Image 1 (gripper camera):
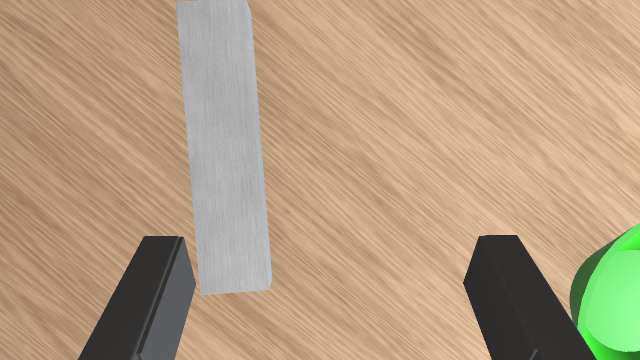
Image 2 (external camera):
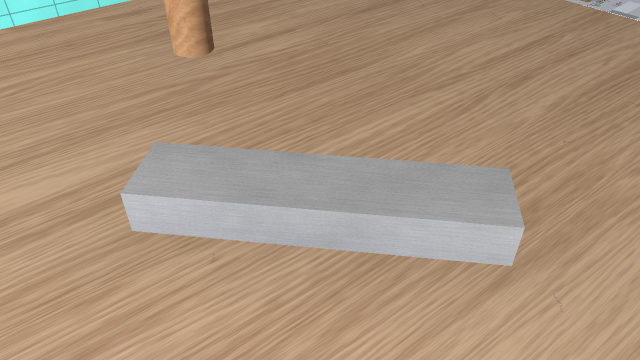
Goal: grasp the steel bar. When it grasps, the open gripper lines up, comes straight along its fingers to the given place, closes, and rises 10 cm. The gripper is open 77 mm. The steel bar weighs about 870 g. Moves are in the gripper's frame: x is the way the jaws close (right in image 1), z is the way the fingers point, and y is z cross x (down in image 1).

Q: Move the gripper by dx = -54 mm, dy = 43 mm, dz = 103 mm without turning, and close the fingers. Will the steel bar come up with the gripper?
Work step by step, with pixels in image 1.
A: Open fingertips: (151, 171) and (294, 171)
Their height above the table: 12 mm
Way in: clear.
The fingers overlap it by 17 mm from their tips.
Width at the pads: 36 mm
Once gripped, the pads press on it head-on.
Weight: about 870 g
Center of mass: (226, 148)
The pads can hold that.
Answer: Yes.

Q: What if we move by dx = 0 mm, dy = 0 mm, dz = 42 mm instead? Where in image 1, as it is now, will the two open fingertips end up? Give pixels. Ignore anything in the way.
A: (219, 171) and (433, 172)

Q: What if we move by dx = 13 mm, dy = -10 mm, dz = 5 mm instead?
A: (236, 222) and (519, 221)

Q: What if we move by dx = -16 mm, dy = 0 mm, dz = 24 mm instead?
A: (159, 204) and (398, 204)

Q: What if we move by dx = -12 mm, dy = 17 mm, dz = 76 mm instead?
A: (210, 160) and (381, 160)

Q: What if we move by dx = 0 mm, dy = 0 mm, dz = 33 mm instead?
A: (214, 188) and (440, 187)

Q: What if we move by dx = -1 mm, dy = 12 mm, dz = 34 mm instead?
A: (216, 212) and (429, 211)

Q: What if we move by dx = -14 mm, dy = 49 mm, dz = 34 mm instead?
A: (198, 280) and (384, 279)
